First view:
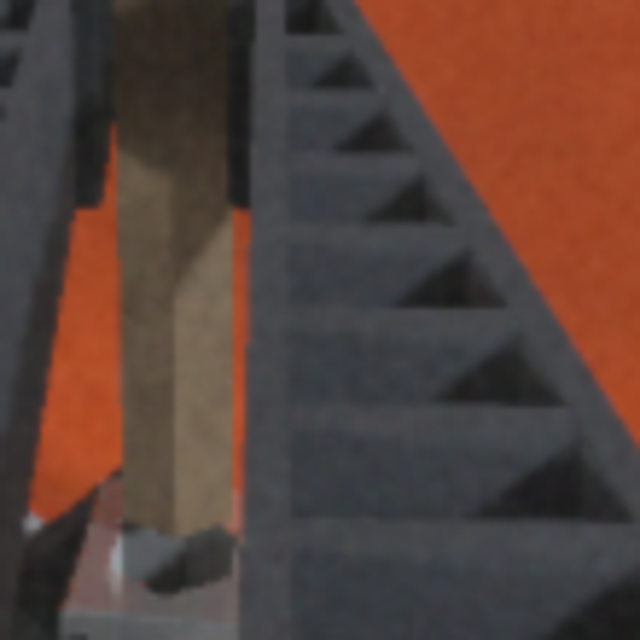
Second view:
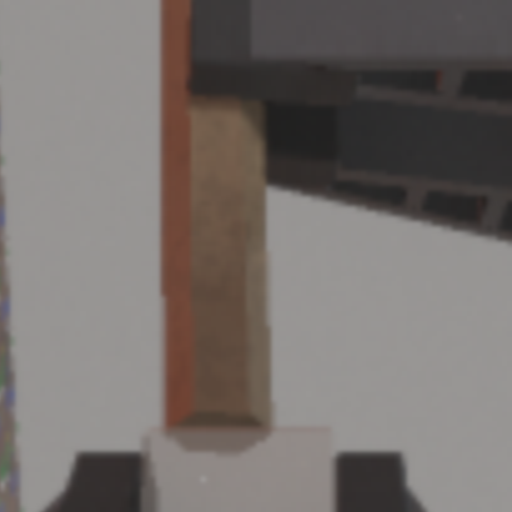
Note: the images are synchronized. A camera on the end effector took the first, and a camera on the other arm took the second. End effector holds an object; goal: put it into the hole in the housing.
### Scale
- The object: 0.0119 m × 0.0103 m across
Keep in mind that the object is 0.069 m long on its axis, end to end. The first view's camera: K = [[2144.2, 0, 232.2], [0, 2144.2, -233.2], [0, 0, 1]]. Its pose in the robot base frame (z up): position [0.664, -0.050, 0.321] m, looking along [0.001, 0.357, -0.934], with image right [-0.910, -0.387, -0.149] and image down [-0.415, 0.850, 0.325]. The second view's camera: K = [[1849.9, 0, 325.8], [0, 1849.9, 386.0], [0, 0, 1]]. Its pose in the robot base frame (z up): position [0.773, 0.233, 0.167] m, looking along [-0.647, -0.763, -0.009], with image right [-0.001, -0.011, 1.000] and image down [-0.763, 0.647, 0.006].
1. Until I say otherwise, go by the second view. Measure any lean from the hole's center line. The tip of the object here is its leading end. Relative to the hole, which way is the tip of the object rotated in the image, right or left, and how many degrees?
Right, 2.5 degrees

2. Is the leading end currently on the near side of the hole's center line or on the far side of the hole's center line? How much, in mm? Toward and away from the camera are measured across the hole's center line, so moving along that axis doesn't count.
0.2 mm to the far side
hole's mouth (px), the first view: (173, 548)
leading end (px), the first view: (179, 500)
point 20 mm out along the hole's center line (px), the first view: (172, 367)
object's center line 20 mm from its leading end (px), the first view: (177, 314)
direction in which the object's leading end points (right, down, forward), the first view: [0.00, 0.96, 0.28]
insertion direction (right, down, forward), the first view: [0.00, 0.95, 0.32]
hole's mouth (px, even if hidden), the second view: (242, 461)
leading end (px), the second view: (218, 433)
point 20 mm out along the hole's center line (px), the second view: (246, 297)
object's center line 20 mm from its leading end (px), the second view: (215, 271)
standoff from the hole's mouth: 3.3 mm
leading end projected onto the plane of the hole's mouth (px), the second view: (217, 461)
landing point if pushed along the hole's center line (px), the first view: (179, 529)

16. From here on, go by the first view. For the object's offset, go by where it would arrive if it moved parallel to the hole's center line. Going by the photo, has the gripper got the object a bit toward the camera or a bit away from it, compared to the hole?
A bit away from the camera, 2.7 mm.

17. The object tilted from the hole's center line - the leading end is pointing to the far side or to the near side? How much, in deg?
2.5 degrees to the near side

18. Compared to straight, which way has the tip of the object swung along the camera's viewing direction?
Toward the camera
